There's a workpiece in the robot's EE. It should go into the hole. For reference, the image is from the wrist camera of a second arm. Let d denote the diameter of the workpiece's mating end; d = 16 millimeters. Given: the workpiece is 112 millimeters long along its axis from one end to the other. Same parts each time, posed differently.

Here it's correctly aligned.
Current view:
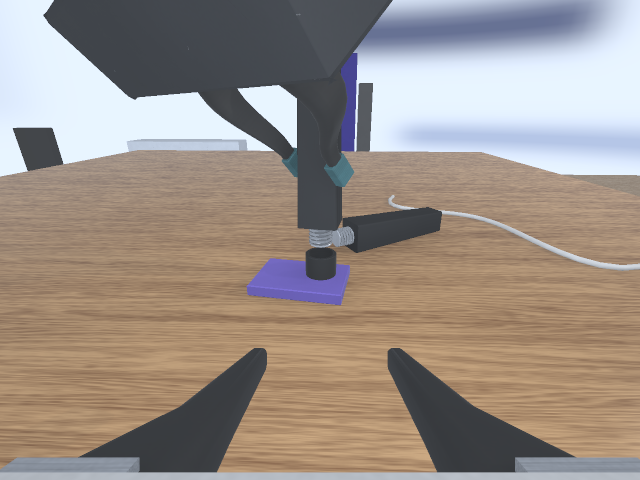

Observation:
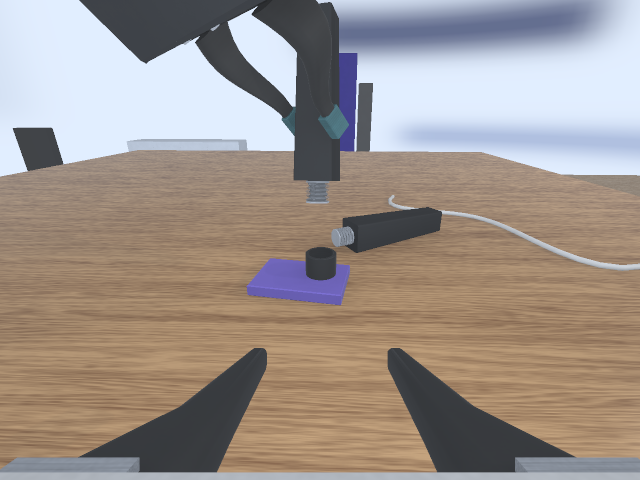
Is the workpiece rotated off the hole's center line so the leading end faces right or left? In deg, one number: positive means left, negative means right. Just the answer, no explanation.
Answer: 1
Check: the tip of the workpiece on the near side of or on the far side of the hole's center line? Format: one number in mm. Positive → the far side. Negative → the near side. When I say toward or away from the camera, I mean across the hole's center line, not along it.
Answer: 8.4
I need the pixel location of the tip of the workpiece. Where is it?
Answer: (317, 202)

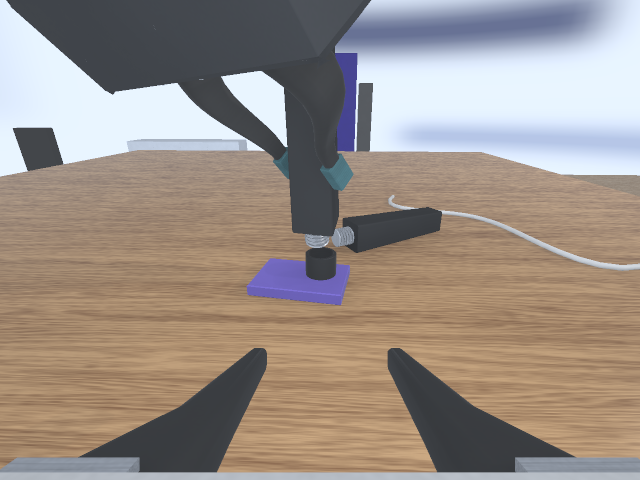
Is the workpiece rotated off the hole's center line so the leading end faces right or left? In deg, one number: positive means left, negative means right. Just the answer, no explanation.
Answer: -1
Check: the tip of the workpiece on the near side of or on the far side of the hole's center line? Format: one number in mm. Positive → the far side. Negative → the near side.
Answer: -3.7
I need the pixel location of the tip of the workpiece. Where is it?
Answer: (317, 241)

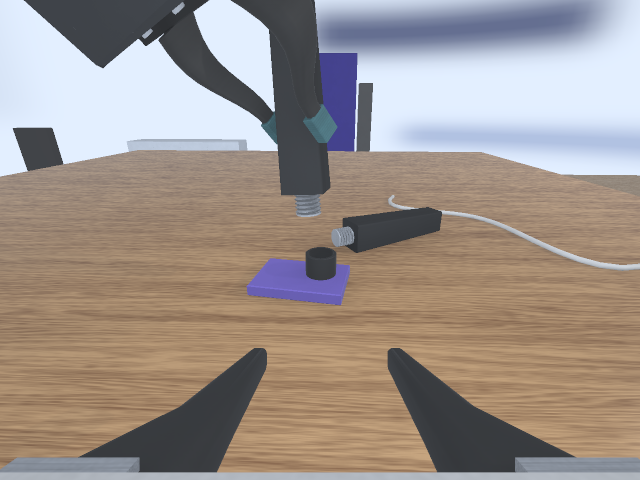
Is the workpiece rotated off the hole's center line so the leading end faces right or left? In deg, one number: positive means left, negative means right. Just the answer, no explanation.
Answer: -3
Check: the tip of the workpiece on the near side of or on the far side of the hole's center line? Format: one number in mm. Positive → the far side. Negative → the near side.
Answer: -7.5
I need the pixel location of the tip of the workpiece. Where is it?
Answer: (308, 214)

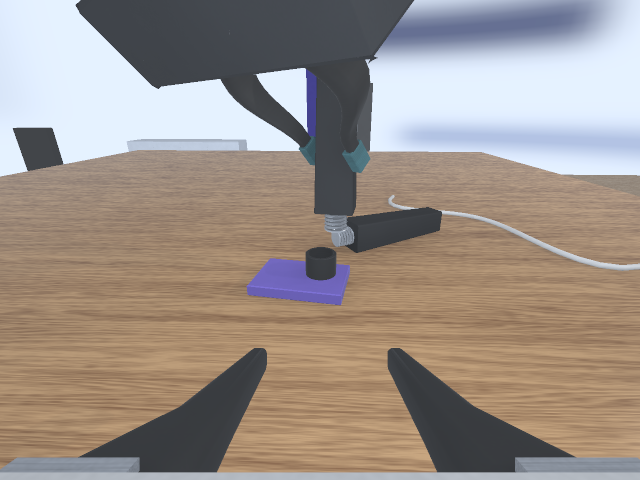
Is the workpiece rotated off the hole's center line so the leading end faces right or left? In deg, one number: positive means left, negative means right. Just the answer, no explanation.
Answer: 0
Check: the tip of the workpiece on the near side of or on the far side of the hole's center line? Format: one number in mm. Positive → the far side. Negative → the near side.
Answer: 10.3
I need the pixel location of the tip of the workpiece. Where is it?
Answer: (335, 229)

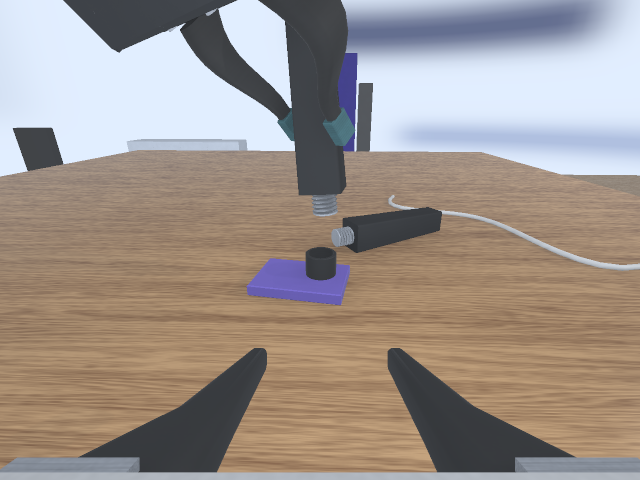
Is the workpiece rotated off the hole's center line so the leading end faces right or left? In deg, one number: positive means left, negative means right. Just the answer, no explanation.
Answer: -5
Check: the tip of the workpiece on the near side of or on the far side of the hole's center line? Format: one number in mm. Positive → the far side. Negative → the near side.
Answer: -6.1
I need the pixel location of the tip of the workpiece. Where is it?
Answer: (325, 213)

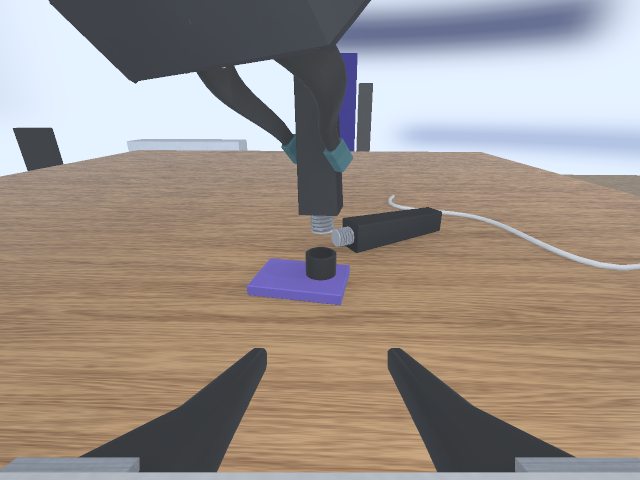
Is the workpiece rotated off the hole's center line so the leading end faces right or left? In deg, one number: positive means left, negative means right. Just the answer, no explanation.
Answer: -2
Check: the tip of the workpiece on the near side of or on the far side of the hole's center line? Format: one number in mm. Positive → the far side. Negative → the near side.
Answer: 4.1
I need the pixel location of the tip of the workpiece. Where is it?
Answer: (322, 230)

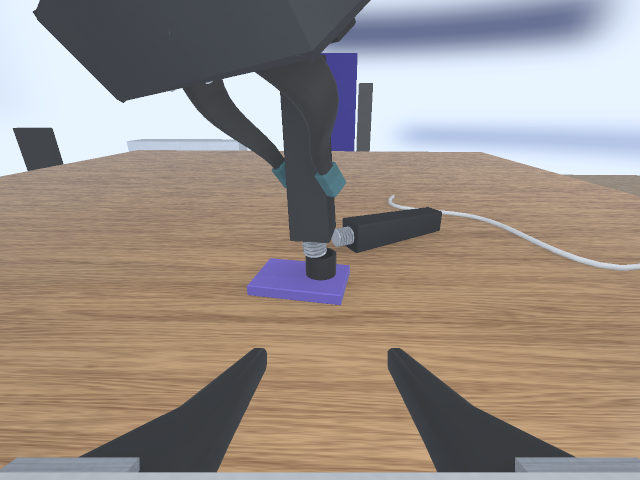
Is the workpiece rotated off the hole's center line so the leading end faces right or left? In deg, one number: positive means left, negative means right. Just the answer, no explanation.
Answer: -2
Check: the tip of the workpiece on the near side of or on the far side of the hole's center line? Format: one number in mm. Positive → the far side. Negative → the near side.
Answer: -3.9
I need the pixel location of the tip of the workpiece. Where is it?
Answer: (315, 251)
